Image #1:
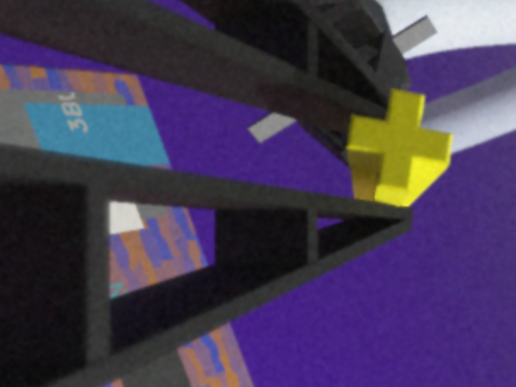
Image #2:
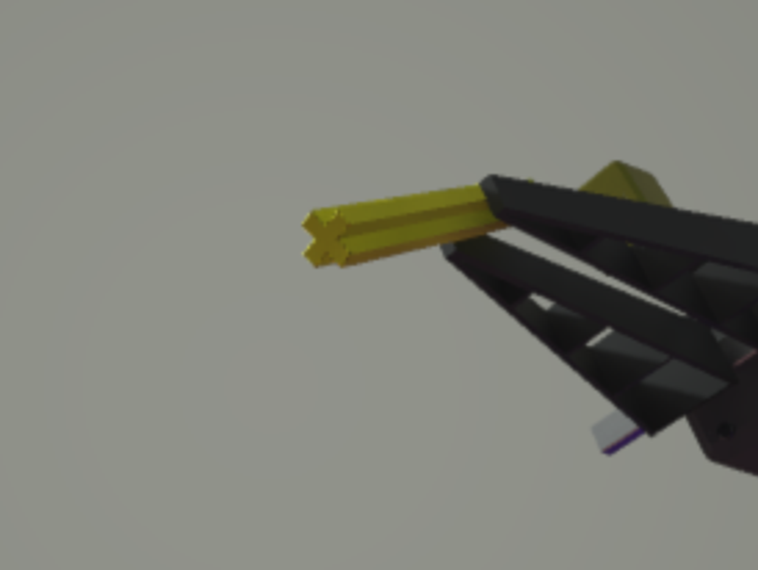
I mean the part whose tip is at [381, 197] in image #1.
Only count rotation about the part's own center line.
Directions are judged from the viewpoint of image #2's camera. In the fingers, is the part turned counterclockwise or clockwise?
Counterclockwise

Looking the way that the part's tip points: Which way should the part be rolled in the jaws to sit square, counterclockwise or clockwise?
Counterclockwise
